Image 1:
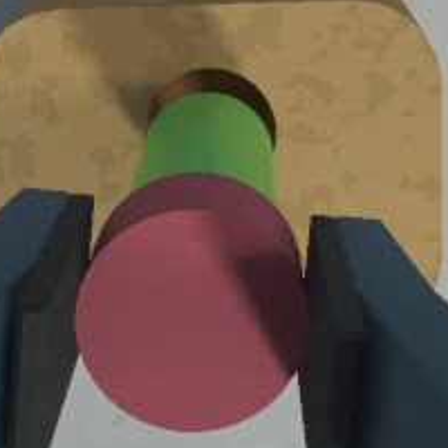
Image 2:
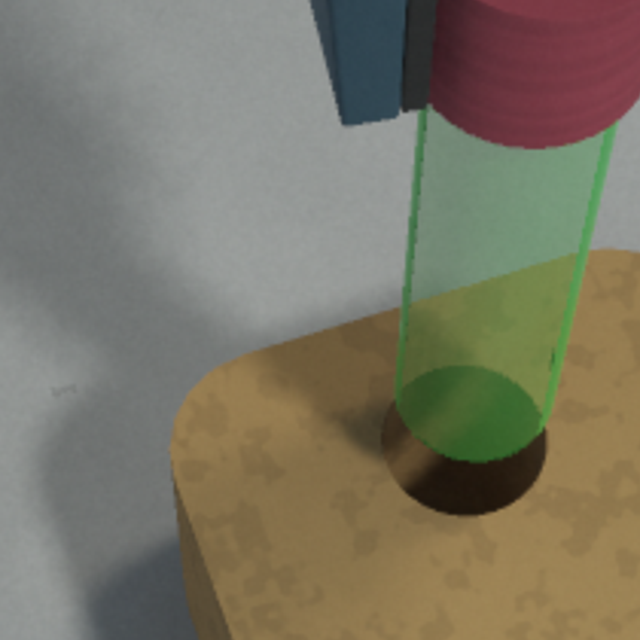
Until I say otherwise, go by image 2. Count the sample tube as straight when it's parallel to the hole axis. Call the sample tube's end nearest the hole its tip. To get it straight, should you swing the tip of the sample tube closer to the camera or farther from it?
farther
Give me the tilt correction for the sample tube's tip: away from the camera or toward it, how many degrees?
Away from the camera, 2°
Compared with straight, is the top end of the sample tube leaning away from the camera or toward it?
Away
